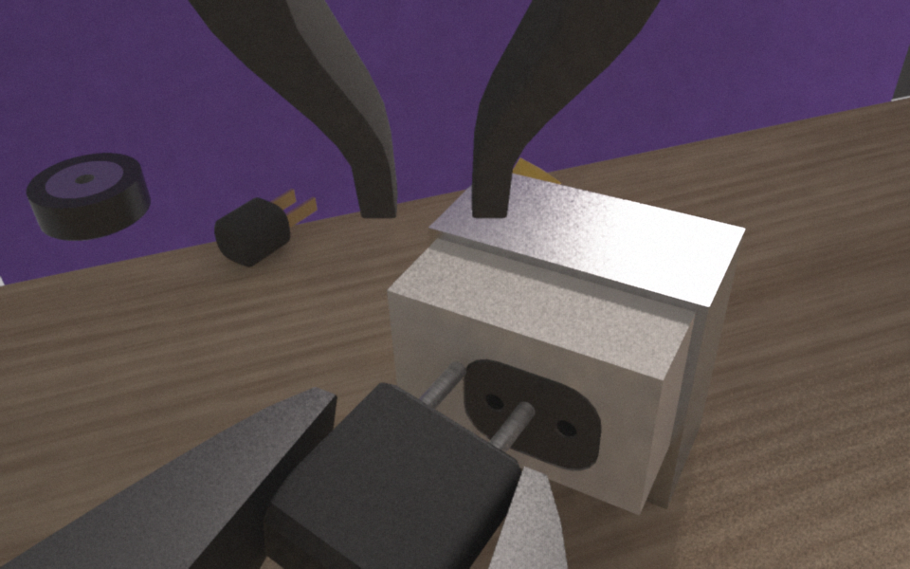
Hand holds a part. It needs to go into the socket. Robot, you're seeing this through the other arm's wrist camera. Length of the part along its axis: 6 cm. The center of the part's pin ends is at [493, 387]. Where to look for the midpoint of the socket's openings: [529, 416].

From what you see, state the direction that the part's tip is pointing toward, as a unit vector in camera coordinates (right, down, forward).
[0.55, -0.53, 0.65]
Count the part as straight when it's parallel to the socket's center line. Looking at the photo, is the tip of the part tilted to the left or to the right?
To the right.
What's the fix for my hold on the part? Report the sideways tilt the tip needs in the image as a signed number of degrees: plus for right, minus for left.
-4°
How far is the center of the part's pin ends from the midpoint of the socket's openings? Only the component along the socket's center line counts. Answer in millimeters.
3 mm
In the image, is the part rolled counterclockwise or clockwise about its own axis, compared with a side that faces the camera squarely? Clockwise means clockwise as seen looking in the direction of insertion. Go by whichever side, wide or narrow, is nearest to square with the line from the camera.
counterclockwise
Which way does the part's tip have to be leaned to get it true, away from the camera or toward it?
Away
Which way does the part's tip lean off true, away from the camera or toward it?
Toward
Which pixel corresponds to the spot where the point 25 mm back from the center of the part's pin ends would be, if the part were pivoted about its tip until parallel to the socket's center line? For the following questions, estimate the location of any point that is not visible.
[441, 461]
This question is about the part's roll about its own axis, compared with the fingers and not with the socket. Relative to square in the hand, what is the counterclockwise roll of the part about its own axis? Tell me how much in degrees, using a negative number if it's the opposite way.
0
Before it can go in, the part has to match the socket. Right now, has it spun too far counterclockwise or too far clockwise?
clockwise
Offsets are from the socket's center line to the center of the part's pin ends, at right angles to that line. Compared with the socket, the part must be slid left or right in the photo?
Right
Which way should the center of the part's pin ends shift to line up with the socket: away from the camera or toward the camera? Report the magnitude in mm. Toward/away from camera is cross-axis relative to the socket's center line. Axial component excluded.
5 mm away
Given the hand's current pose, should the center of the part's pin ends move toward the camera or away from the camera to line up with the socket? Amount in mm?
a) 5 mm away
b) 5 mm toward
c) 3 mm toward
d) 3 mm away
a
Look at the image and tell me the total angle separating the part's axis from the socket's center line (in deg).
4
